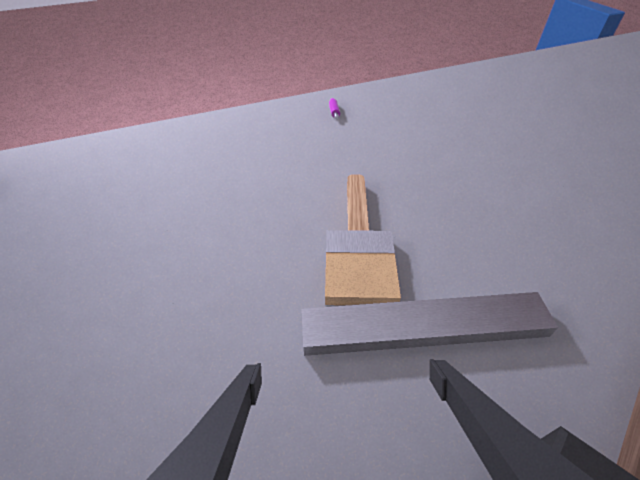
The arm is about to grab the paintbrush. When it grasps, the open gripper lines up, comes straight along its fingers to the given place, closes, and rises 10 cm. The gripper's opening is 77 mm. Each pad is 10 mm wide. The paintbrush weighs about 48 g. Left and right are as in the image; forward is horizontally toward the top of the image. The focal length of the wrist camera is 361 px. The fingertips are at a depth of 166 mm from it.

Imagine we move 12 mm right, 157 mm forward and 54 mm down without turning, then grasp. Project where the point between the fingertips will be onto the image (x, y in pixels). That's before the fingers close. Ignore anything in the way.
(348, 218)

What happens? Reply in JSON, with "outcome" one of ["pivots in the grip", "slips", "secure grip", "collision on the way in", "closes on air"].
{"outcome": "closes on air"}

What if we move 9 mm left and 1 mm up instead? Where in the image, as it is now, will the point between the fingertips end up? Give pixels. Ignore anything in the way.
(325, 369)

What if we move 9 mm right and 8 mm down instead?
(363, 378)

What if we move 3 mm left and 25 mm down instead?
(338, 391)

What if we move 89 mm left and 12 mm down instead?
(163, 382)
